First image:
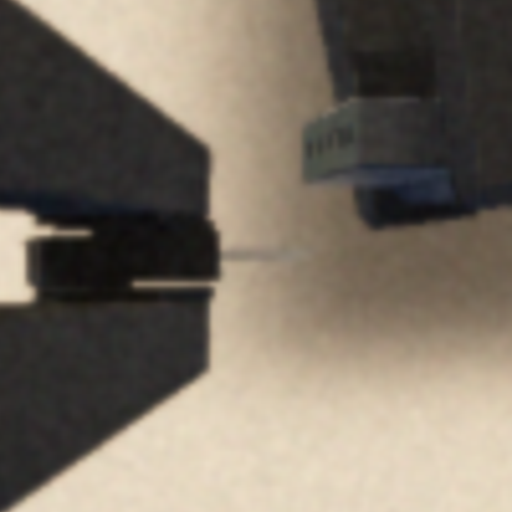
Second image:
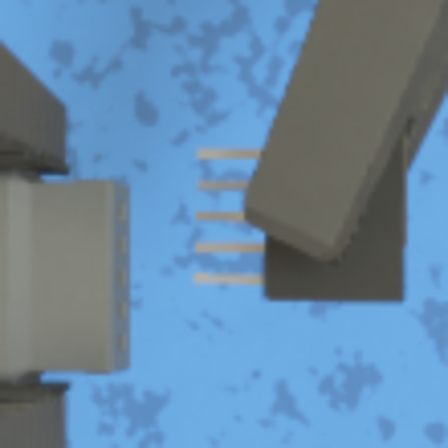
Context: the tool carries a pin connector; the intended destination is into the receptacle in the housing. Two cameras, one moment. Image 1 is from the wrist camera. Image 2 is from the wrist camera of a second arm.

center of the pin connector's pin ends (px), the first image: (291,253)
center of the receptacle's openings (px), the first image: (327,143)
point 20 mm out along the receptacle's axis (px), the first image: (119,139)
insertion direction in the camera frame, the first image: [0.99, 0.00, 0.16]
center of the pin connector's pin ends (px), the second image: (197,216)
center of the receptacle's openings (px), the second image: (121,276)
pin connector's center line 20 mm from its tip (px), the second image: (373,217)
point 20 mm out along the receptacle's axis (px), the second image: (305,276)
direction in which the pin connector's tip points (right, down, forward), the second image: [-0.93, -0.02, 0.38]
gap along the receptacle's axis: 5.2 mm
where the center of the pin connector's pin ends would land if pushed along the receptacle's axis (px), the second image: (153,217)
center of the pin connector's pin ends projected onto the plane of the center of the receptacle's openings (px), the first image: (347,254)

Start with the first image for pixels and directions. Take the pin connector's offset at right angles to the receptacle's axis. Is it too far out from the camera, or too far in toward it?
Too far in toward the camera, 7.7 mm.

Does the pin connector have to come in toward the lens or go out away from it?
out

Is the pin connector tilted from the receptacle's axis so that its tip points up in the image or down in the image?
up

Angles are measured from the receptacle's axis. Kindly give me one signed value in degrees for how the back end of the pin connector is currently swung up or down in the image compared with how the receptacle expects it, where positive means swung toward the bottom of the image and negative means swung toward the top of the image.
+2°

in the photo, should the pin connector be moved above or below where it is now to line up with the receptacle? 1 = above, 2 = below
1

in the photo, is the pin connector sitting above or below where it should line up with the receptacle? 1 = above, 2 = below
2
